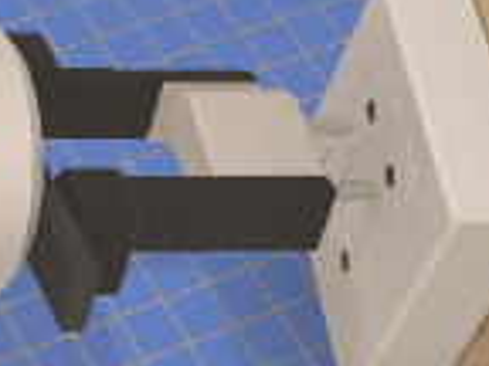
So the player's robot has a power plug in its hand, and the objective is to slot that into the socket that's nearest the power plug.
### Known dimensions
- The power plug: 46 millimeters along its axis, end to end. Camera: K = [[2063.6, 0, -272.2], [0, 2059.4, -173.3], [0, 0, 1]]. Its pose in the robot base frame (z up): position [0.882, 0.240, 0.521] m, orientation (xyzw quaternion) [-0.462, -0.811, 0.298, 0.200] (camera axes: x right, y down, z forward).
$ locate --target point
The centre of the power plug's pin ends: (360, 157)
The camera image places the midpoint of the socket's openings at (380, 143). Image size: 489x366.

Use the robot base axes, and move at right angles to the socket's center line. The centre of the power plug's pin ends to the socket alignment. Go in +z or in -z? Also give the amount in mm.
+z, 7.3 mm
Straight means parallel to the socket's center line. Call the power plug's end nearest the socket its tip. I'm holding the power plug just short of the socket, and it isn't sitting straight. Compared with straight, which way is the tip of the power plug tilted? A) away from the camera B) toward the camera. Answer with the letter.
A
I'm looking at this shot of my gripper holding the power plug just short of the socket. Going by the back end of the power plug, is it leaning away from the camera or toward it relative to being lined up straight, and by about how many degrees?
Toward the camera, 11°
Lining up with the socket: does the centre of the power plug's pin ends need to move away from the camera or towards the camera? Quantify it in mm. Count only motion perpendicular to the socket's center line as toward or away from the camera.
Unclear from this view: somewhere between 14.0 mm towards and 4.0 mm towards. A closer look or another angle would help.
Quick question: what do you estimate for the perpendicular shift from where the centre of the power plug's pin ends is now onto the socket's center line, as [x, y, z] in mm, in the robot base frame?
[0.3, 0.2, 7.3]
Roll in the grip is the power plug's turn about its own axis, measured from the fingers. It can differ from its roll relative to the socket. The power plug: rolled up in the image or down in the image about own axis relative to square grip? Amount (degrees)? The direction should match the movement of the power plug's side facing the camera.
down, 20°
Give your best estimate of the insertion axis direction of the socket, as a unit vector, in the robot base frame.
[-0.52, 0.86, 0.00]
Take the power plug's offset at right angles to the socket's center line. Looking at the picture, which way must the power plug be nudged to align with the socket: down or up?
Up
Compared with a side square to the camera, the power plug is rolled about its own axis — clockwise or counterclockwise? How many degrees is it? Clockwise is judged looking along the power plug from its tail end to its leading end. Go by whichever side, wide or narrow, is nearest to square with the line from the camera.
counterclockwise, 34°
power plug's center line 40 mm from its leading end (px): (213, 157)
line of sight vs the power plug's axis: 59°
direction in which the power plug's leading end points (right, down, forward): [0.97, 0.04, 0.23]
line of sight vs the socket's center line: 70°
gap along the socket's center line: 3.0 mm
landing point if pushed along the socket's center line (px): (371, 157)
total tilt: 11°
